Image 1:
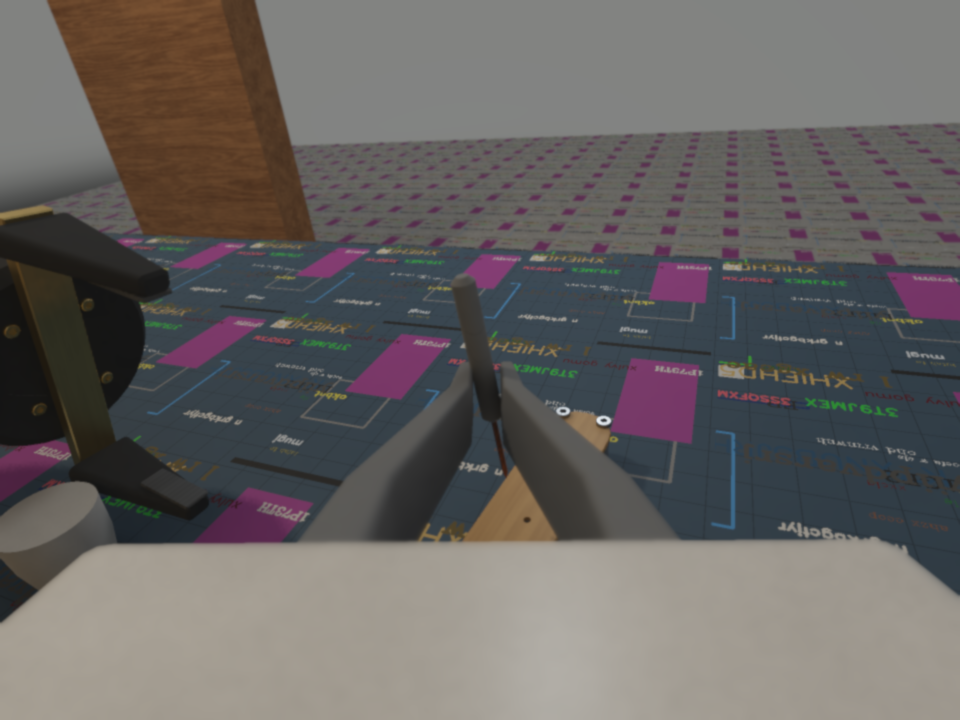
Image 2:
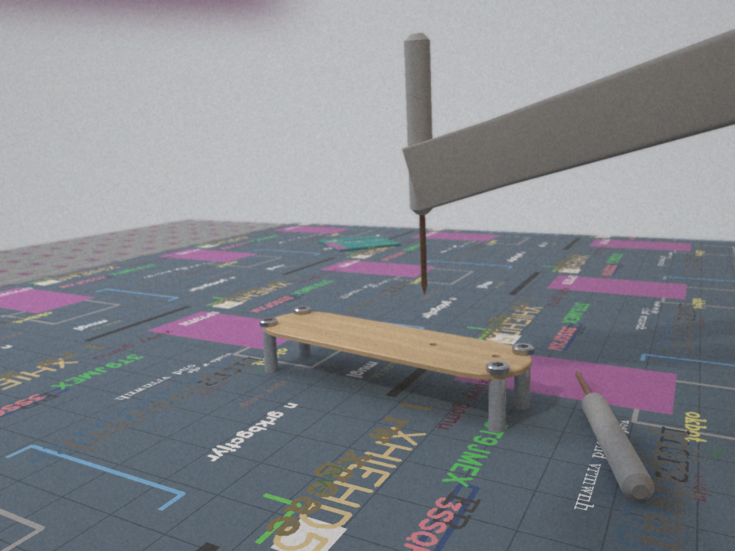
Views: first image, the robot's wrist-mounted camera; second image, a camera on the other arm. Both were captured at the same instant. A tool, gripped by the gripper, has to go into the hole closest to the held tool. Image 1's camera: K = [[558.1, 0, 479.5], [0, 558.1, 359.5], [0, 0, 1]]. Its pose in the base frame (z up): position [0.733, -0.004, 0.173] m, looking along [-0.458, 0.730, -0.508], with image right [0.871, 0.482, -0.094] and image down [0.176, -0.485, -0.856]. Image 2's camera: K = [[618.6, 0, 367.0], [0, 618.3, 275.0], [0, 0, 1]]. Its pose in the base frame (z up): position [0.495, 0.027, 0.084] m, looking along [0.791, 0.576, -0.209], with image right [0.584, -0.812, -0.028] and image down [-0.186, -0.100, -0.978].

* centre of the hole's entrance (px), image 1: (527, 519)
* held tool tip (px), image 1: (506, 478)
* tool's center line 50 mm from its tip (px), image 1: (479, 356)
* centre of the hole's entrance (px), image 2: (433, 344)
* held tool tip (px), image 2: (424, 294)
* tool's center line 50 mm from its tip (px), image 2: (419, 132)
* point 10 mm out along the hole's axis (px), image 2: (433, 315)
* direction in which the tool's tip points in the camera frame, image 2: [0.06, 0.95, 0.30]
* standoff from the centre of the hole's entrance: 18.5 mm
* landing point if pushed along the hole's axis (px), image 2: (425, 350)
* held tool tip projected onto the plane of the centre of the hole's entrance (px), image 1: (510, 515)
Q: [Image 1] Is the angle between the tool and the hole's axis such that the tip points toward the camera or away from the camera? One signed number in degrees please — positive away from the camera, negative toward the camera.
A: -1
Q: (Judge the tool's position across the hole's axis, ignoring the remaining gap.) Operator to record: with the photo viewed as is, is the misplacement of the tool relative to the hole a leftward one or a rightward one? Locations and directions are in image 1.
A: Leftward
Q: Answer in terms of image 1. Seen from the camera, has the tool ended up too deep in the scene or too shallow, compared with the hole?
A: Too deep
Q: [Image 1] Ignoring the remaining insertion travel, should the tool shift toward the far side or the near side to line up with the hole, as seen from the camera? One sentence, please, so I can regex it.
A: It should shift toward the near side.
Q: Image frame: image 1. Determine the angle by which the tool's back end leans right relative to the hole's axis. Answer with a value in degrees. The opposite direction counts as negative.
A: -6
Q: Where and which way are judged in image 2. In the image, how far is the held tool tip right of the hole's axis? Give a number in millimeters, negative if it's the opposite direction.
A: -2.8
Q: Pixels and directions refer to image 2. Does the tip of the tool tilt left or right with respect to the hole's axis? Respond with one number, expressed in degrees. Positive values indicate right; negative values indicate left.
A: 1
